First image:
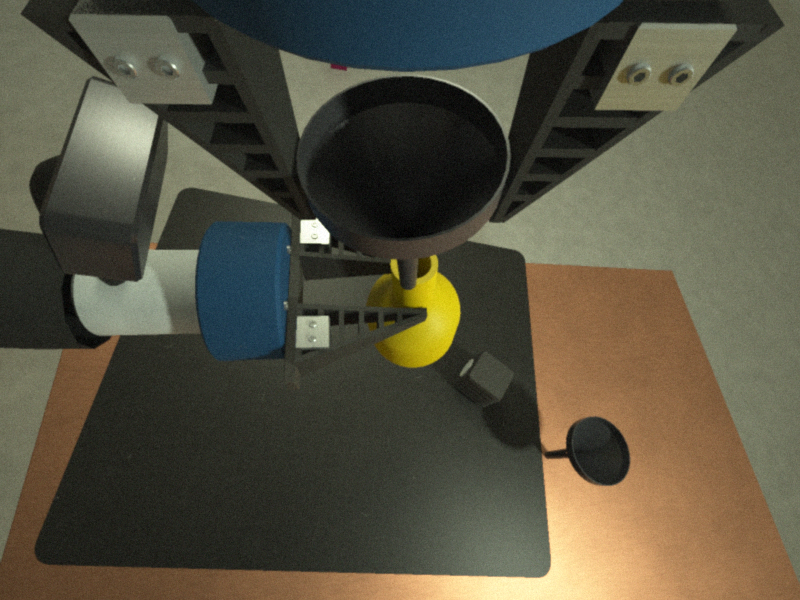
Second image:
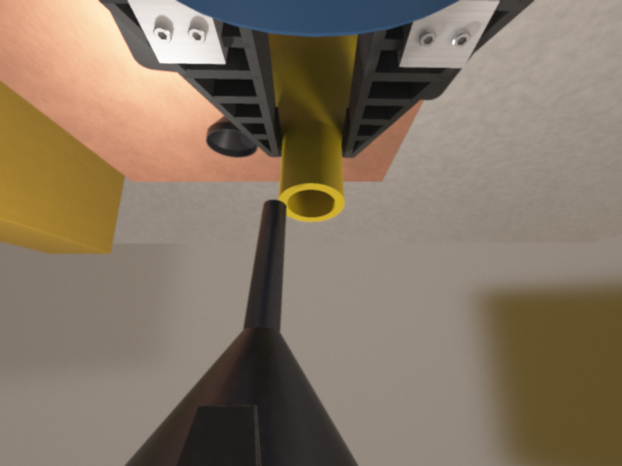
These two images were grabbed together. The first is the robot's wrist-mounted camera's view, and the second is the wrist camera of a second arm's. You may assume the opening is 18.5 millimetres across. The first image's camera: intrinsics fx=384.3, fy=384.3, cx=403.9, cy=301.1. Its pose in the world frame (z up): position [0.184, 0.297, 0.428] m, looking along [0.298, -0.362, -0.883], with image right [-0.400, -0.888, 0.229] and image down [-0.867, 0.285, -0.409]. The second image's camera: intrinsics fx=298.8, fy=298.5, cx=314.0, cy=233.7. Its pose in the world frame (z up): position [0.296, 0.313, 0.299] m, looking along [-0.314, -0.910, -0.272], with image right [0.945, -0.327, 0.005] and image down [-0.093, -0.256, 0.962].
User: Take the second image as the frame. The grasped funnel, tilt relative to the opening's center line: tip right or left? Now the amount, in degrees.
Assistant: 1° right

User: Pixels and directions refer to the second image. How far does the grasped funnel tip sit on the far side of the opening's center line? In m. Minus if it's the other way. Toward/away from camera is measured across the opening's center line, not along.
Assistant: -0.0033
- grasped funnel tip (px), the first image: [408, 282]
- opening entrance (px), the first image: [414, 263]
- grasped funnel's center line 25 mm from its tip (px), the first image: [407, 259]
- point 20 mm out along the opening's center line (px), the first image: [415, 243]
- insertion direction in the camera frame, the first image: [0.01, 0.39, 0.92]
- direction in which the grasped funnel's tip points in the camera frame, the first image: [0.03, 0.38, 0.93]
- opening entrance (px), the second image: [311, 204]
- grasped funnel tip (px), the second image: [274, 206]
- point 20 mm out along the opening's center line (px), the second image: [310, 251]
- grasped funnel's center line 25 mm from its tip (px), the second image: [268, 269]
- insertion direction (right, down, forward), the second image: [0.00, -0.87, 0.49]
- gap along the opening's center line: 0.0042 m
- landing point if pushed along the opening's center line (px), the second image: [275, 197]
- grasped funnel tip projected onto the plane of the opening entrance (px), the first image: [408, 286]

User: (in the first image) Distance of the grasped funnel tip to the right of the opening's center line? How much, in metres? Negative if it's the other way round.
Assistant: -0.0030
